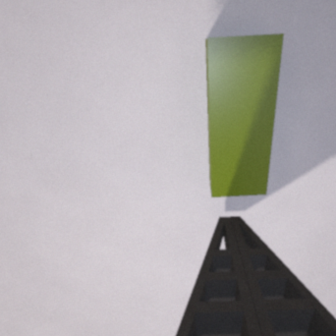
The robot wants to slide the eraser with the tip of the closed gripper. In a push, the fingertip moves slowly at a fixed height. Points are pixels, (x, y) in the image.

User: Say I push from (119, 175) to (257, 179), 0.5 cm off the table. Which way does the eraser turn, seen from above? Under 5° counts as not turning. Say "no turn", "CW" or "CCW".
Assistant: CCW
